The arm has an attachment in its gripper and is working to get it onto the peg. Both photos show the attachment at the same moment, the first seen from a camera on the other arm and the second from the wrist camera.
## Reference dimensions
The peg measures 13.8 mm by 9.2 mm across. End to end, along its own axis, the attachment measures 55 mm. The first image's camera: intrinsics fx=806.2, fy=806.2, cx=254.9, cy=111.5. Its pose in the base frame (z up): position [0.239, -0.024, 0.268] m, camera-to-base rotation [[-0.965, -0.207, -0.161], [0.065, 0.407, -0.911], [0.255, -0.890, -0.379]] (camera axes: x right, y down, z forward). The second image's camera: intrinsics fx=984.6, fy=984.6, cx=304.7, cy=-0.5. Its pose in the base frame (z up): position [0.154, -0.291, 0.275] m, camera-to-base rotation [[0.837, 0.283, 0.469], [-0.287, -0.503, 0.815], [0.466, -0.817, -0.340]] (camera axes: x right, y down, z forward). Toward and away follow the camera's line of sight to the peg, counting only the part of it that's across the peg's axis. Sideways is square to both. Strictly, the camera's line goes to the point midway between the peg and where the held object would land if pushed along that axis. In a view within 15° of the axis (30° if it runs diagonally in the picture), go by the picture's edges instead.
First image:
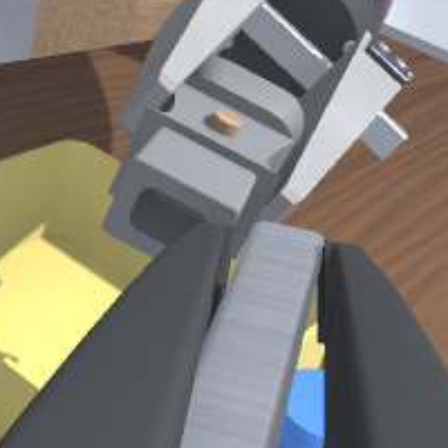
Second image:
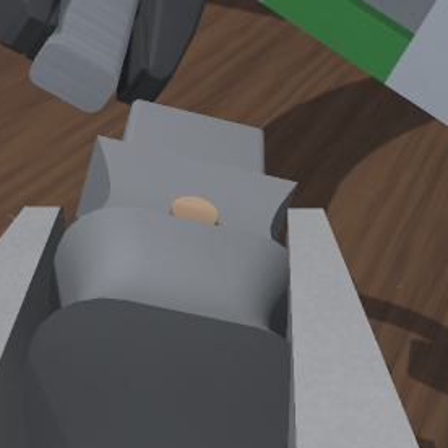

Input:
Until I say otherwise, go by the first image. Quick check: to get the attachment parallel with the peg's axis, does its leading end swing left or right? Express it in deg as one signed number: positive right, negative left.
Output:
0.0
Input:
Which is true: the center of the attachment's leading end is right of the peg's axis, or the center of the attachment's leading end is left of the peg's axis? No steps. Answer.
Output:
left
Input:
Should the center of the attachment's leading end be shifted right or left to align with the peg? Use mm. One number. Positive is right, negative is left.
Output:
22
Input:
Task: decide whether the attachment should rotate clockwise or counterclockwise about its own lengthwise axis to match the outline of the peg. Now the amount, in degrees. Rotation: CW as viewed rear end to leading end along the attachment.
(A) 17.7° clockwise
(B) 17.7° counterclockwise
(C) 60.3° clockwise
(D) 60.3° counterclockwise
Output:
A
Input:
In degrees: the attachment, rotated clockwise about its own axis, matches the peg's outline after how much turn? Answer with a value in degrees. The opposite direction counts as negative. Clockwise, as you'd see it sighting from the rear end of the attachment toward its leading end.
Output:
17.7
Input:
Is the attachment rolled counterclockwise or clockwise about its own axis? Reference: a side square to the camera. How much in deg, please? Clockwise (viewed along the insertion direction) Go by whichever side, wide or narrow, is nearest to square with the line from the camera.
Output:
clockwise, 5.7°
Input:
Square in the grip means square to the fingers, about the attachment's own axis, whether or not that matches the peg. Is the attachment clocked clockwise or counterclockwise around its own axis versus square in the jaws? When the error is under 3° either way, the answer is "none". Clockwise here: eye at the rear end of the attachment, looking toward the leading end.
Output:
clockwise
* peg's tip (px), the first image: (286, 247)
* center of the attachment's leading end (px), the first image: (168, 221)
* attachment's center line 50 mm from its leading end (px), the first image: (226, 131)
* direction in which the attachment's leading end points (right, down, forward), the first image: [-0.19, 0.33, -0.92]
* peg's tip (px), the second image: (73, 78)
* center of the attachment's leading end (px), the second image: (186, 157)
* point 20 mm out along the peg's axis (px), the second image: (51, 143)
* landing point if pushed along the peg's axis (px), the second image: (187, 149)
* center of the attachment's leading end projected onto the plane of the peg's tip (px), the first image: (164, 227)
